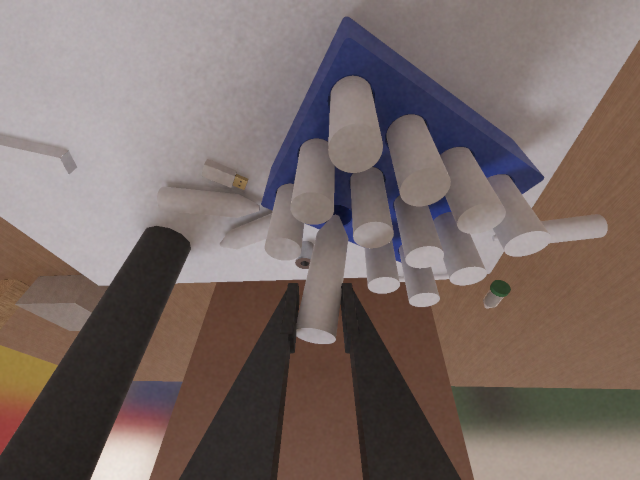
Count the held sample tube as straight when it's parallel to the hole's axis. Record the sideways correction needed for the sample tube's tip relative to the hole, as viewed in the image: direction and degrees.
Left, 7°
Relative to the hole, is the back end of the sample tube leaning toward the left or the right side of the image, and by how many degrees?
Toward the left side, 7 degrees
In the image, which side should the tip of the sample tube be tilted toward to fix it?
Left
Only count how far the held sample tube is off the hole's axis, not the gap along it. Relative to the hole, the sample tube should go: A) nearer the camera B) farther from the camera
B
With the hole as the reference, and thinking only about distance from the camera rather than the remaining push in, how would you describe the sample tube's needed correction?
Further from the camera
